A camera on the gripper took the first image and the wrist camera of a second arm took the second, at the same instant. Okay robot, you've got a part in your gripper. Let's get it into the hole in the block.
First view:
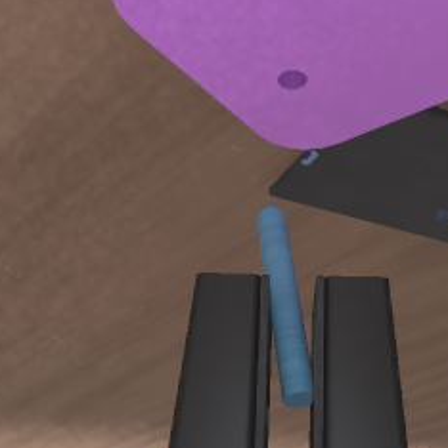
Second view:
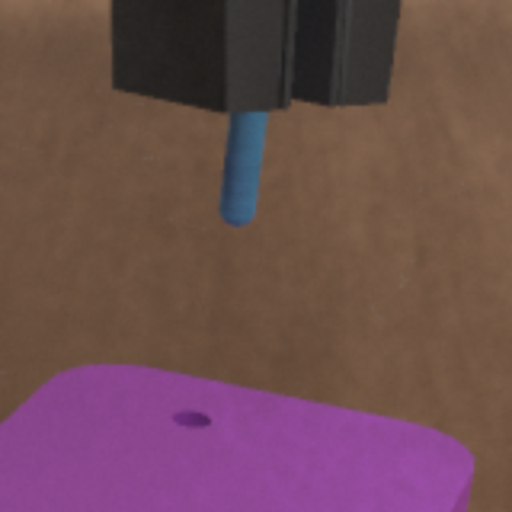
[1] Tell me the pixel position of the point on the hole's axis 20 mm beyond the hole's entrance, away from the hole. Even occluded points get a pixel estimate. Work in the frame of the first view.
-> (296,185)
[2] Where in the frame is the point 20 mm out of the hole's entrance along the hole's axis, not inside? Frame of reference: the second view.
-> (207,259)
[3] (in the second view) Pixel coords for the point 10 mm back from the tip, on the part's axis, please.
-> (244,146)
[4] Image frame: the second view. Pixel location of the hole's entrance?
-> (191,419)
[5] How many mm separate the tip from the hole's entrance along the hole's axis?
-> 23.6 mm
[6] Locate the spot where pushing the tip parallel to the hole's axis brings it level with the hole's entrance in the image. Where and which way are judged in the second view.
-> (215,411)
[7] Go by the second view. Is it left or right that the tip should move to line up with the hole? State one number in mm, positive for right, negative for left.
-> -2.7
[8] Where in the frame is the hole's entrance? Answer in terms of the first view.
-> (292,80)
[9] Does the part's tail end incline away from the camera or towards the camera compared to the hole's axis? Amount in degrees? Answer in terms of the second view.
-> 10° towards
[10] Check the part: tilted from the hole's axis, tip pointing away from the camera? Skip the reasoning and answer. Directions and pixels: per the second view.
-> Yes
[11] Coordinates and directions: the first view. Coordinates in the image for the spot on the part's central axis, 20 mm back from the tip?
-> (287,324)
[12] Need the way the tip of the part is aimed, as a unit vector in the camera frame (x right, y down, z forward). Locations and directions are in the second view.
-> [-0.08, 0.84, 0.54]
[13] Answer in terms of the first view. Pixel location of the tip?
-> (269,209)
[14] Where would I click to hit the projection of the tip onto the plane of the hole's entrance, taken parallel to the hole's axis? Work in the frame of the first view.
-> (267,82)
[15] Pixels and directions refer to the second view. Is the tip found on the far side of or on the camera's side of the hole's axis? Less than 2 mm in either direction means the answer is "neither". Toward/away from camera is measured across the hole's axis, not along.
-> Far side
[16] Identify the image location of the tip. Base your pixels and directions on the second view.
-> (235,224)
